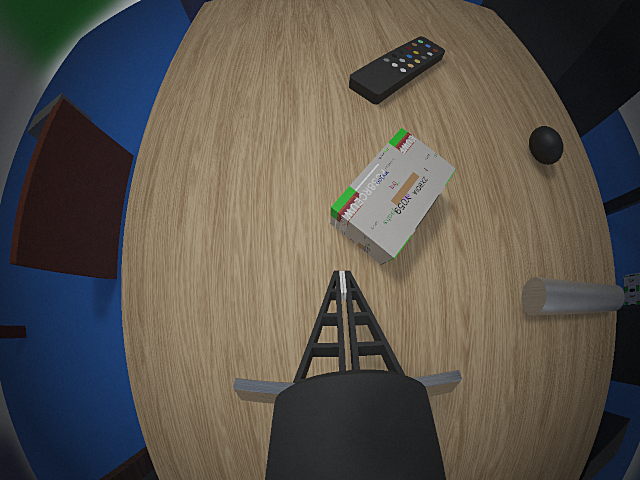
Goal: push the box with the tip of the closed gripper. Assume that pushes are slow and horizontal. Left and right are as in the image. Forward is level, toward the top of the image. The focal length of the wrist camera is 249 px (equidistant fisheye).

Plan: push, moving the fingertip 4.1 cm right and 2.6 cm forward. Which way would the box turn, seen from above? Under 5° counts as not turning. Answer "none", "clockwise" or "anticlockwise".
anticlockwise

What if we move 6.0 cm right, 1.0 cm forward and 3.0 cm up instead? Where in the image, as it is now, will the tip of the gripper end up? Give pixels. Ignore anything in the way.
[439, 252]

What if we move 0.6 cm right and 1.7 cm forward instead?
[349, 251]
